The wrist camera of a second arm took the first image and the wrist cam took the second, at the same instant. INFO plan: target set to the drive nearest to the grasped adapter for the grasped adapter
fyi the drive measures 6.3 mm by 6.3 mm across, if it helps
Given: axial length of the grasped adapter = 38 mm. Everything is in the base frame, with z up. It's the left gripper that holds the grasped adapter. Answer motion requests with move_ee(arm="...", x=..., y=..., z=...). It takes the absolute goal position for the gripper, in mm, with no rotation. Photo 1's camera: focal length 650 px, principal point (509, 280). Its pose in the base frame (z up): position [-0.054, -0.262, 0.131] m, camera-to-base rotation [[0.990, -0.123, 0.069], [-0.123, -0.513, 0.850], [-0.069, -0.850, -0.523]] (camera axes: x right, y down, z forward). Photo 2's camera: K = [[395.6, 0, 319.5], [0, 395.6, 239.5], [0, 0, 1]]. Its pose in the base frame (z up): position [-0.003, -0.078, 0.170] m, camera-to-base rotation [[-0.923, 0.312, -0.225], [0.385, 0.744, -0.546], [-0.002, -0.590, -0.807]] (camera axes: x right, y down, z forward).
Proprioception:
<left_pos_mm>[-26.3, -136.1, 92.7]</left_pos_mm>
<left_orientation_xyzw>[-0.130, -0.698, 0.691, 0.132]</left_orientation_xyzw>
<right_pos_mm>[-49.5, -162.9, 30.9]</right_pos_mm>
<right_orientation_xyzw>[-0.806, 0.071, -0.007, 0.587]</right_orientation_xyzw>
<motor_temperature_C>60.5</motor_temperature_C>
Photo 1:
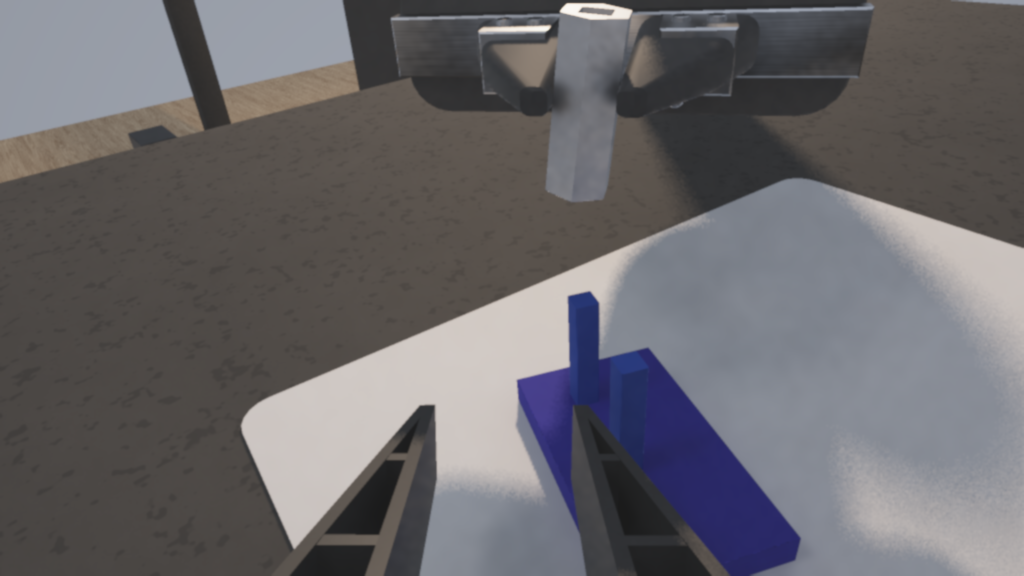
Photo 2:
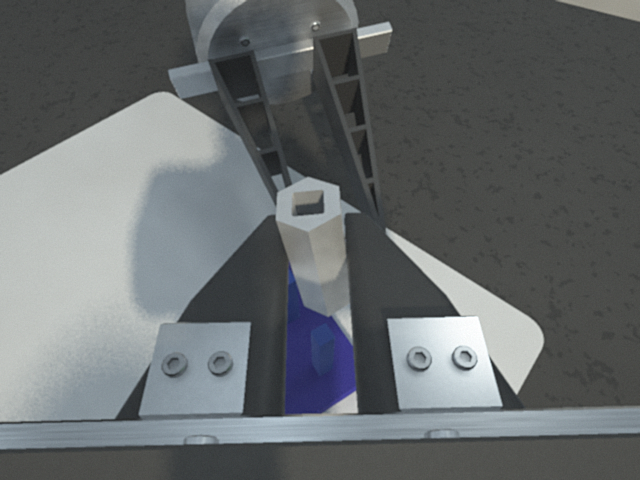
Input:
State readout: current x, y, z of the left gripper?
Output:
[-26.3, -136.1, 92.7]
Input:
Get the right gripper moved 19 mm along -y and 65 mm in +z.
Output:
move_ee(arm="right", x=-49.5, y=-181.9, z=95.9)
